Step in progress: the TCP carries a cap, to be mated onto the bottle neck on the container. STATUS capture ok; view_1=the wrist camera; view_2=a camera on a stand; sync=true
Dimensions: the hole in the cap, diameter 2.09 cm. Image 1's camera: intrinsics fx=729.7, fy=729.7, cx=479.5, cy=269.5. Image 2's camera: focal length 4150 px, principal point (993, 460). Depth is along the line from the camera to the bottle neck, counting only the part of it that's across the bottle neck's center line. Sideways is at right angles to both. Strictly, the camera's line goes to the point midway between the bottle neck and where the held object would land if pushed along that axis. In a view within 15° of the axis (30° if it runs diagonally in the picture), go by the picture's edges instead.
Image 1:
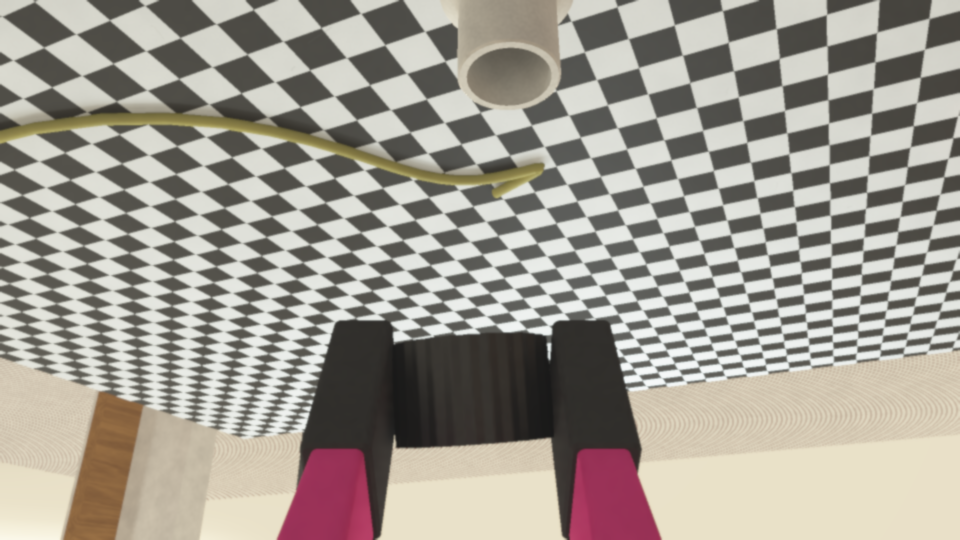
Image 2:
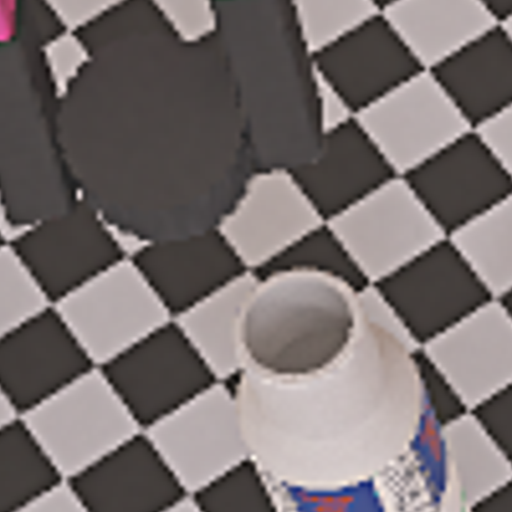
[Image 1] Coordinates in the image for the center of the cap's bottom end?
(469, 342)
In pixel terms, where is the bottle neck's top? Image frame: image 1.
(509, 78)
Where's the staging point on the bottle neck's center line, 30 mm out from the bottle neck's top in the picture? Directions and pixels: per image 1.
(512, 208)
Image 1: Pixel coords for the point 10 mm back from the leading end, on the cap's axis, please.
(473, 403)
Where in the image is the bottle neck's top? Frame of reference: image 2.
(297, 326)
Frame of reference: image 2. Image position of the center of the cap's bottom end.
(165, 154)
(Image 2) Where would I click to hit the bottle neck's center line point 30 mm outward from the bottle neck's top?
(256, 228)
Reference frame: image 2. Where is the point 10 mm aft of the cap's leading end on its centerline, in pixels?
(156, 134)
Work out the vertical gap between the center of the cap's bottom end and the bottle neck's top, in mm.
55.3
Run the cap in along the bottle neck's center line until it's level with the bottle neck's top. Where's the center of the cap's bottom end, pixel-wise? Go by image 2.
(249, 341)
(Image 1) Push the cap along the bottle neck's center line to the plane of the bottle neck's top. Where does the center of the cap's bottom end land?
(470, 80)
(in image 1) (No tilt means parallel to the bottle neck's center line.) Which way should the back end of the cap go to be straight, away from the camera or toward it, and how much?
Toward the camera, 15 degrees.
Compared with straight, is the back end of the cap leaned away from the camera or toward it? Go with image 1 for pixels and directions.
Away from the camera
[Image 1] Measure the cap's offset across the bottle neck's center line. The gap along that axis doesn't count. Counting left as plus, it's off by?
7.6 mm
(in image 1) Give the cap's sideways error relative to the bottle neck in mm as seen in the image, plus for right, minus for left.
-7.6 mm
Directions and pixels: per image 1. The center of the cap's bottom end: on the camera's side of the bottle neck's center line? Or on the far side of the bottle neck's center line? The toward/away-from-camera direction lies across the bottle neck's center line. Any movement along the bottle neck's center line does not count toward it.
Far side
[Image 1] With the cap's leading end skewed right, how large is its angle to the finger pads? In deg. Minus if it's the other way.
-4
